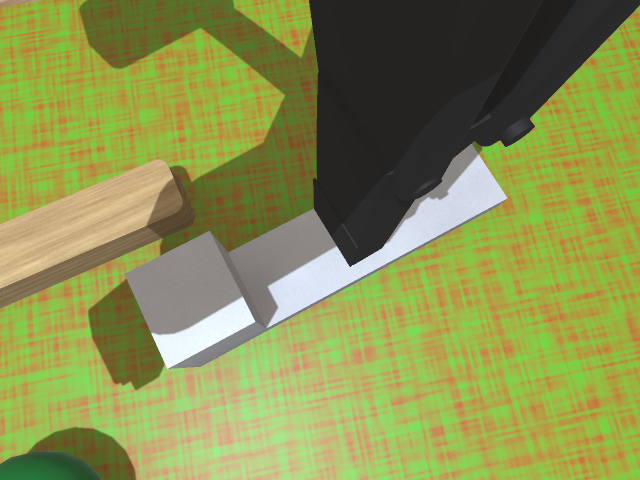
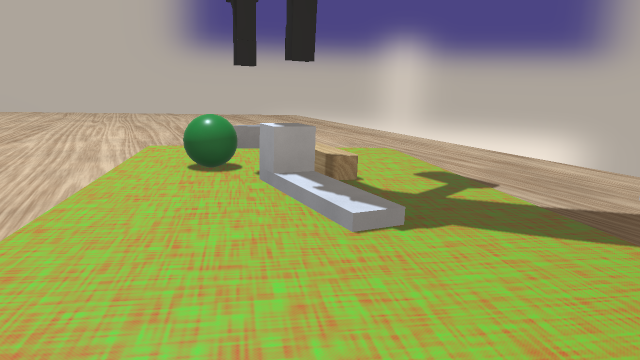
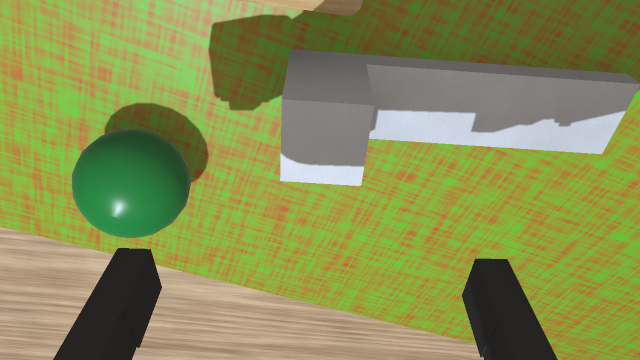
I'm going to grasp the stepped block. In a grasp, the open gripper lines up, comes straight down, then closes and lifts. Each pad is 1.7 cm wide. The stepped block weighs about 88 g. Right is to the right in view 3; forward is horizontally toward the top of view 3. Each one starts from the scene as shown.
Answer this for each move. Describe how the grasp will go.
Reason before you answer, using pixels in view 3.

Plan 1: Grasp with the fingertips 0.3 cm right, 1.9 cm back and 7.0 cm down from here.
Open fingertips: [219, 179] and [425, 185]
Their height above the table: 2.4 cm
Way in: clear.
Between the pads: nothing. They close 0.7 cm to the side of it.
Answer: The fingers miss it, and close on air.

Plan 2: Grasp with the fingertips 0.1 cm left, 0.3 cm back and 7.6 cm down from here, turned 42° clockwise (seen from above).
Open fingertips: [230, 76] and [385, 201]
Their height above the table: 1.8 cm
Way in: clear.
The fingers overlap it by 2.9 cm from their tips.
They meet a corner or a slope.
That's too steep for friction to hold.
Answer: It slips out as the fingers close.
